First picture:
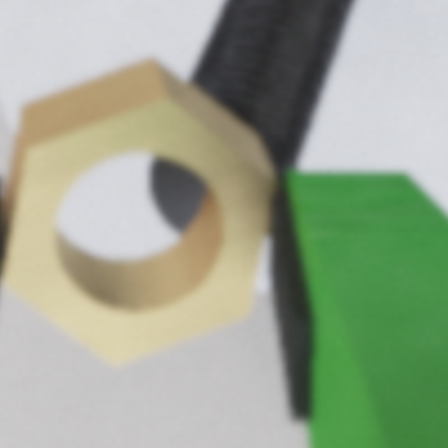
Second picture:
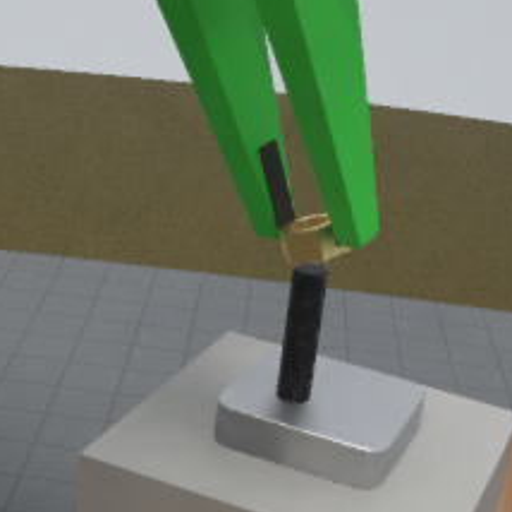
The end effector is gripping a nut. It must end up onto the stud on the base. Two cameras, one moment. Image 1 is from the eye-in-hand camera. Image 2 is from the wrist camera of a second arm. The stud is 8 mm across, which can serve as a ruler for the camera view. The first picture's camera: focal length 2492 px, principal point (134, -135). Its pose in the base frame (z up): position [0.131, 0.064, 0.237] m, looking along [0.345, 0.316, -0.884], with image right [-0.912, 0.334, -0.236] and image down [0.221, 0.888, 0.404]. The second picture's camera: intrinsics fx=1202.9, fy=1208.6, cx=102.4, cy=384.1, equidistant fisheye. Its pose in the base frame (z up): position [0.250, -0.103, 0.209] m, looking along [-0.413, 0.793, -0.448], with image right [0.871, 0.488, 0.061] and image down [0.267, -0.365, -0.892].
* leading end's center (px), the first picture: (126, 182)
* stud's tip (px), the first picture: (214, 192)
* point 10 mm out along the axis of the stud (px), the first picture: (173, 293)
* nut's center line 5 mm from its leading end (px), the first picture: (136, 220)
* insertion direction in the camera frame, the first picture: [0.24, -0.40, 0.88]
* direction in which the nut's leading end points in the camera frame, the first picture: [-0.10, -0.26, 0.96]
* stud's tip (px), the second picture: (310, 268)
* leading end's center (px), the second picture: (318, 254)
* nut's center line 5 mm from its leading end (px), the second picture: (312, 231)
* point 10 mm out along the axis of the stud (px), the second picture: (316, 223)
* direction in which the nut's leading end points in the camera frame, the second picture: [0.28, 0.91, 0.30]
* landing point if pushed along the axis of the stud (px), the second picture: (315, 276)
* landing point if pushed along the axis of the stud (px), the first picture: (147, 136)
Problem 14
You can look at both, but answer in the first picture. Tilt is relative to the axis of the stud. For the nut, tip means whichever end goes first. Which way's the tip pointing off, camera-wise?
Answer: Away from the camera.
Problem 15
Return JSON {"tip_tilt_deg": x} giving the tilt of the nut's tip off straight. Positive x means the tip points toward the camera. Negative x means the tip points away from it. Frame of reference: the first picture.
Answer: {"tip_tilt_deg": -16}
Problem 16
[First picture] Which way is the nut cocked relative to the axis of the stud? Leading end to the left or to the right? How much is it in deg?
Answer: 15° left
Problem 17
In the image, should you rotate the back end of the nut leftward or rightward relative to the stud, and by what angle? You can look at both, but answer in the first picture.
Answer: Leftward, 15°
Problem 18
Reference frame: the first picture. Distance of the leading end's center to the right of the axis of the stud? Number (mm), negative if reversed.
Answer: -4.6
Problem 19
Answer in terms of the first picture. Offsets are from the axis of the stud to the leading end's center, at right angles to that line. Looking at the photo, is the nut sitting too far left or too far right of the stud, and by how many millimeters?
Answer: Too far left, 4.6 mm
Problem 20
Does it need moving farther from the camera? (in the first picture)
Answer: Yes.
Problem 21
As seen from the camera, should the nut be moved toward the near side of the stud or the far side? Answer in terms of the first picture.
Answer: far
